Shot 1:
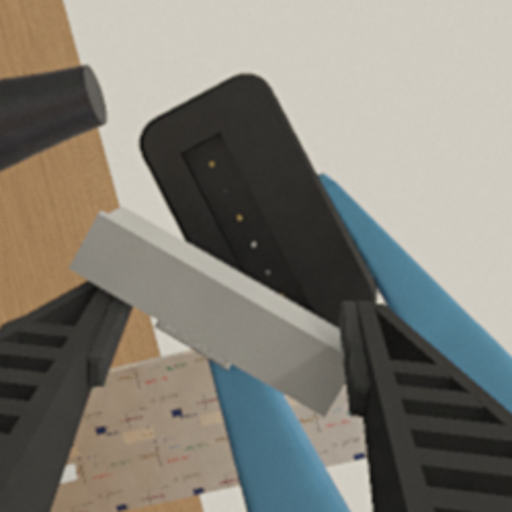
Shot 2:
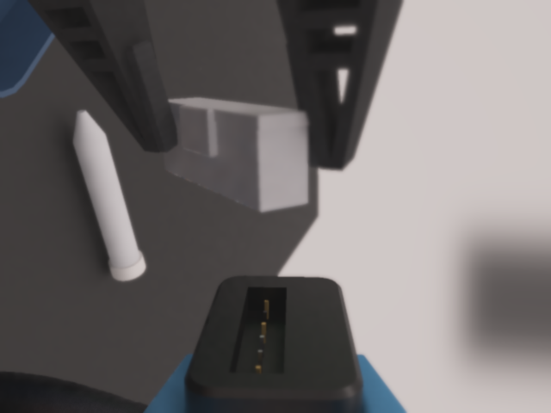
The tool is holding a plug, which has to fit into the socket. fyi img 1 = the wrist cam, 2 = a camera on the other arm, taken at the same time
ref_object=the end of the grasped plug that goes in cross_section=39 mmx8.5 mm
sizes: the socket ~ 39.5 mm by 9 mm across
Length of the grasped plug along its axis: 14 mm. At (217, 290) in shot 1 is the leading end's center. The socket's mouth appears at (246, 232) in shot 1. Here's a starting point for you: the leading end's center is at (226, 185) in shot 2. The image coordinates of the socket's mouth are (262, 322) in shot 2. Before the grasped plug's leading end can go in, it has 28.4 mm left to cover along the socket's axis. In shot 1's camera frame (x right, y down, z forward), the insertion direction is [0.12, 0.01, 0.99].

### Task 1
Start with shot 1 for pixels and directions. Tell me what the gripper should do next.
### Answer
Swing the plug's rear end 3.1° toward the top of the picture, pivoting on its leading end. Roll it 33.4° clockwise, as seen from its rear end. Move the plug 3.6 mm to the right and 6.7 mm toward the top of the picture. Then push it straight in.
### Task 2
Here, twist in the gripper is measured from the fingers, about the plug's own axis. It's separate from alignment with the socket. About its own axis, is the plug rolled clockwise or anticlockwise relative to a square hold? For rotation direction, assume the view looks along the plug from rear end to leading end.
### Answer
clockwise
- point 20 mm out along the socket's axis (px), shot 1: (242, 242)
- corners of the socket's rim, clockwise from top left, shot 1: (180, 153), (220, 131), (314, 312), (272, 333)
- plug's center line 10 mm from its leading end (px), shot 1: (212, 306)
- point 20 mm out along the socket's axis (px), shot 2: (262, 224)
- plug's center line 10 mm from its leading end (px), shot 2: (224, 129)
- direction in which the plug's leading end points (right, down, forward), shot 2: [0.02, 0.97, 0.26]
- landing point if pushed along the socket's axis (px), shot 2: (228, 331)
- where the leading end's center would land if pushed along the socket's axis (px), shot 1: (228, 265)
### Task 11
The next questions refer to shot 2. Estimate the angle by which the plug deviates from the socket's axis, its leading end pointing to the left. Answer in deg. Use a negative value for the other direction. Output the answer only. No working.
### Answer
-1.8
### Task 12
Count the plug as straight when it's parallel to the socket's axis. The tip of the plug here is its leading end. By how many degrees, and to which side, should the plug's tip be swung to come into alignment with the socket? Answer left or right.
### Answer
1.8 degrees, left
